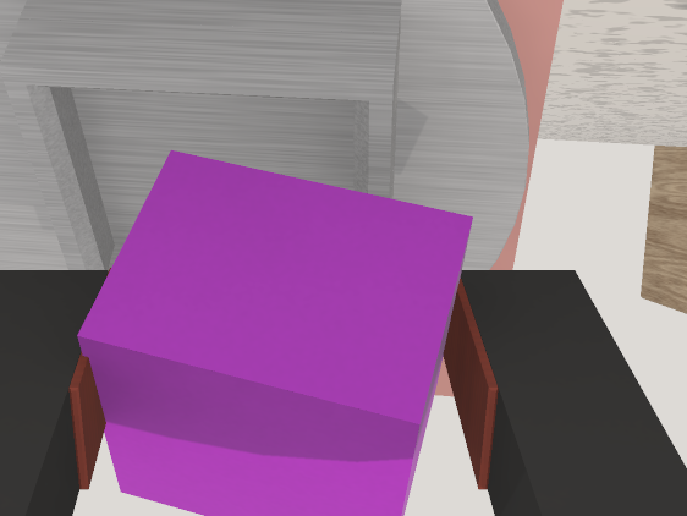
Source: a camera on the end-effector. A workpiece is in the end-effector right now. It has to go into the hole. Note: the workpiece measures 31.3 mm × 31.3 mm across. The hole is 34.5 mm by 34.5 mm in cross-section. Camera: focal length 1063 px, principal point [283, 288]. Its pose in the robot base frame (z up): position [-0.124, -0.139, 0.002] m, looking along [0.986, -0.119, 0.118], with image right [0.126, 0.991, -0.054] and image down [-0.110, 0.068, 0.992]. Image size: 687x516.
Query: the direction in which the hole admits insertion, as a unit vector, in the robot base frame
[0.69, 0.00, -0.72]

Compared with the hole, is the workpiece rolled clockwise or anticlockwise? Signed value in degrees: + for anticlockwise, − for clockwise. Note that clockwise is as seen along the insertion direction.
-3

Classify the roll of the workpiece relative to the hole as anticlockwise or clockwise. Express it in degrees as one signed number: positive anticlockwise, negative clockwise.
-3

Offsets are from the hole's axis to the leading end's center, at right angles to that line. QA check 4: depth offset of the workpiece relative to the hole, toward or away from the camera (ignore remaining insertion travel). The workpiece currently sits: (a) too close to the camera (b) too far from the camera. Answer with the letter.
a

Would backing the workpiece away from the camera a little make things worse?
No

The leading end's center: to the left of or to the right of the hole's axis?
Right

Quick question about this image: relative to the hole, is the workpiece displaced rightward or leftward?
It's displaced rightward.

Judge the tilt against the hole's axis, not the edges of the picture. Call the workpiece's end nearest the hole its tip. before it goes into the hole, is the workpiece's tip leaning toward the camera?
yes

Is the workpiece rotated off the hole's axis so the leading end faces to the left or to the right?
Right

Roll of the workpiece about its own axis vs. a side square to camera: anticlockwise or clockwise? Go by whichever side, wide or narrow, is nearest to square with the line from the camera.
Anticlockwise

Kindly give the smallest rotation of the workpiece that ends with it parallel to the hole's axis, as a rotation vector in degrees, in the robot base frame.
[-7, 0, -7]

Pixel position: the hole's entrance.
[212, 209]

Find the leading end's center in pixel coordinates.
[314, 277]

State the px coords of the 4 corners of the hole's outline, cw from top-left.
[45, 97], [352, 112], [353, 303], [103, 285]

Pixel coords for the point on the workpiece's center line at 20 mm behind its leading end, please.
[260, 428]

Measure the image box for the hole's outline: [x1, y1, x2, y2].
[45, 97, 353, 303]

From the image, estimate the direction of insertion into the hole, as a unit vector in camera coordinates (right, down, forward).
[0.13, -0.79, 0.60]

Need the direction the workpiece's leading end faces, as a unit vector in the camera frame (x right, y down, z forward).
[0.29, -0.77, 0.57]

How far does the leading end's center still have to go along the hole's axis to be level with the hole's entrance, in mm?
12.5 mm

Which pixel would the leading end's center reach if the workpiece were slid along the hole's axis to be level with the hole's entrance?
[326, 194]

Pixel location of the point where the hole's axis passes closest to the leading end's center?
[194, 290]

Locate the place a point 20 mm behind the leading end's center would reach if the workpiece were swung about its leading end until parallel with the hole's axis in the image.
[293, 434]
